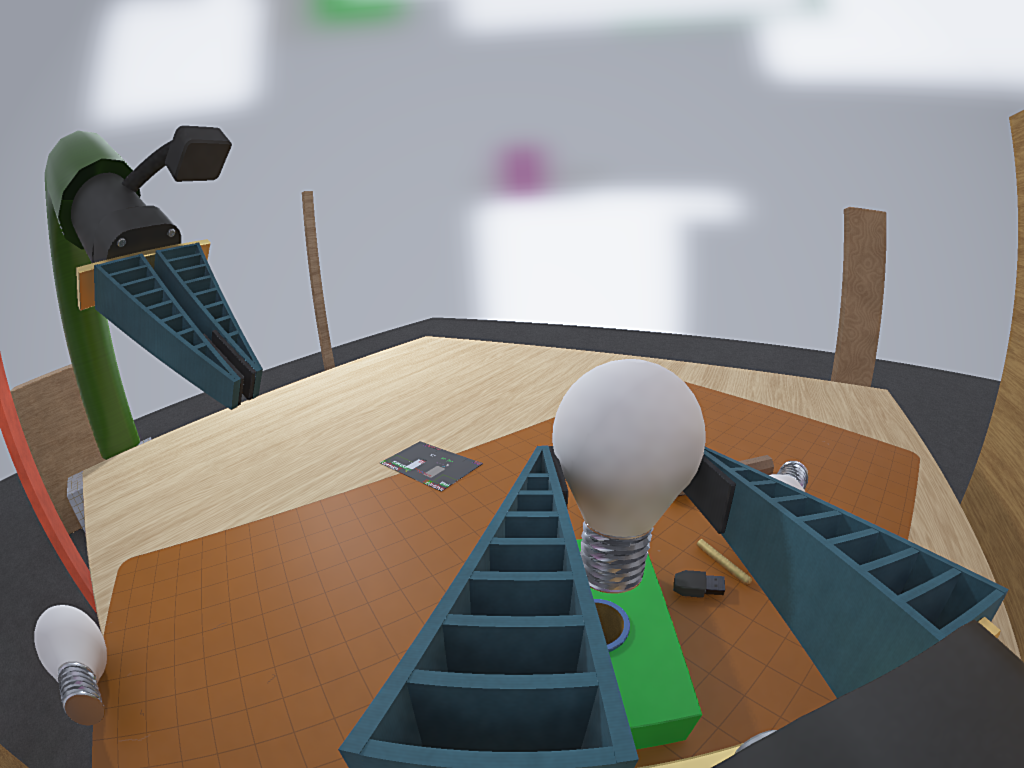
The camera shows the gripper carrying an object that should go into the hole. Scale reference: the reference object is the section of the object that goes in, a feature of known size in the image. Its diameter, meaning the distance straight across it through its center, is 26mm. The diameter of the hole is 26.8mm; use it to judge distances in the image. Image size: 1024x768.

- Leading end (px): [610, 574]
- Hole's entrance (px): [594, 623]
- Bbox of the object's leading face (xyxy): [580, 557, 640, 593]
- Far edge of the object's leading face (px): [611, 557]
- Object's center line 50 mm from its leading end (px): [626, 456]
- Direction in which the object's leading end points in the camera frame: [-0.02, 0.98, 0.20]
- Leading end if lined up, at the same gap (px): [600, 565]
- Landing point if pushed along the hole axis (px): [603, 632]
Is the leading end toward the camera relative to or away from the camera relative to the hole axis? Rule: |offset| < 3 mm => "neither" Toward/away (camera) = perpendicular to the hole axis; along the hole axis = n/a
Toward
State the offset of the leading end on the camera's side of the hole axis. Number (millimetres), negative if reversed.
4.8
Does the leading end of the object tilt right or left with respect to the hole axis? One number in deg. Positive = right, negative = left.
-3
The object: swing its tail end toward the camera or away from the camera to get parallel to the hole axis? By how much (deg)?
Toward, 9°
